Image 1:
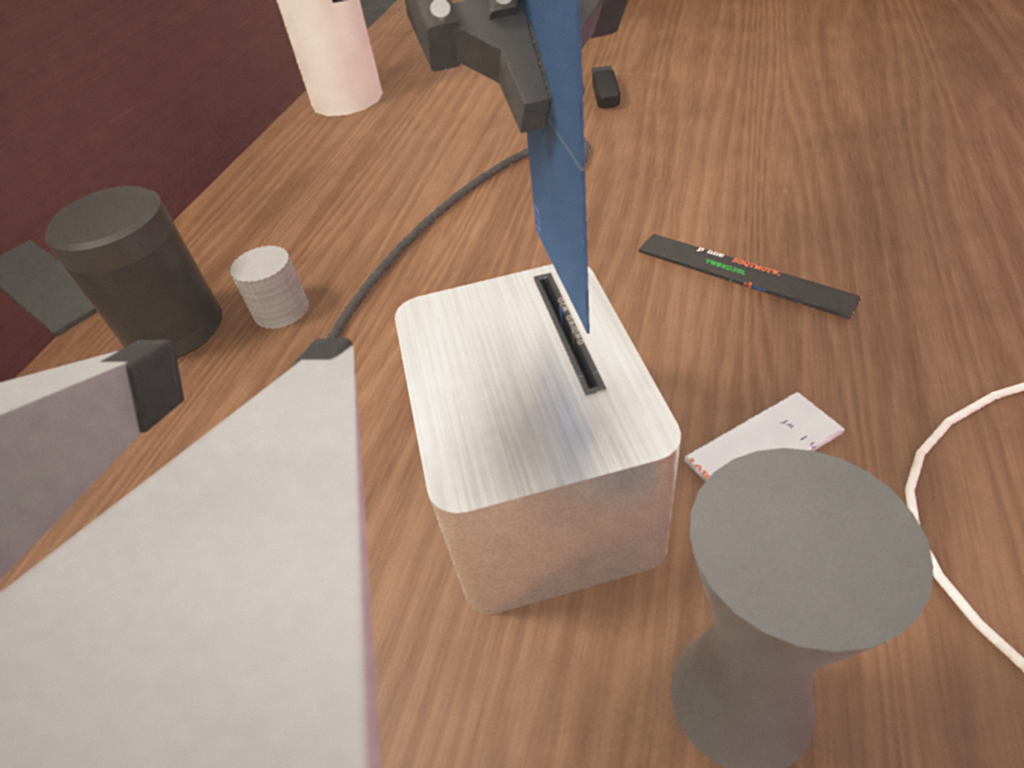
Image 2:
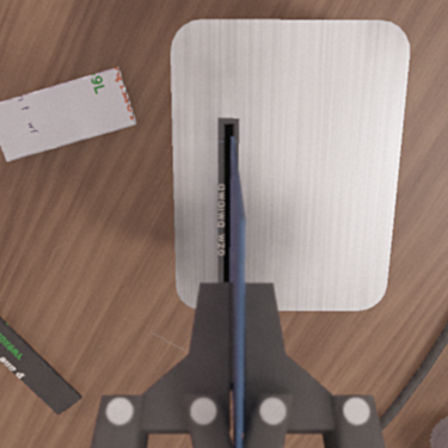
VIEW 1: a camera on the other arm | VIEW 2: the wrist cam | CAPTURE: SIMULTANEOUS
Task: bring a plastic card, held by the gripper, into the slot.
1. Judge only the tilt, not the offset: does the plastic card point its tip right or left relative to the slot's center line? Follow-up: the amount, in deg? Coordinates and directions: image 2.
0°

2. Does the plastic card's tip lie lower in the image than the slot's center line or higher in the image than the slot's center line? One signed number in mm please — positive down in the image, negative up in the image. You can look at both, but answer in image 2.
0.0

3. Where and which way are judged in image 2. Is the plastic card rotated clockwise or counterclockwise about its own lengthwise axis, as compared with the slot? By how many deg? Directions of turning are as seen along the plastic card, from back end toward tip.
0°
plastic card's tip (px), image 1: [560, 277]
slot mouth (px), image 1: [566, 327]
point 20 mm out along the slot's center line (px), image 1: [563, 278]
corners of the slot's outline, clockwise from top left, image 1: [539, 278], [547, 276], [598, 385], [589, 387]
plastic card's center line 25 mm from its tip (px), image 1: [555, 205]
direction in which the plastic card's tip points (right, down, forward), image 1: [0.11, 0.68, 0.72]
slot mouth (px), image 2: [228, 211]
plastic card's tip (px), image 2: [231, 229]
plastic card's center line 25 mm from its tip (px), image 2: [233, 258]
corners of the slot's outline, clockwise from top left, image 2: [224, 124], [233, 124], [231, 291], [223, 291]
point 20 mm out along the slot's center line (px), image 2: [229, 229]
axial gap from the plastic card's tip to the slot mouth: 20.5 mm
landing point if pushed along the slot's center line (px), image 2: [230, 211]
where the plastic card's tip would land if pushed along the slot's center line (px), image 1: [564, 327]
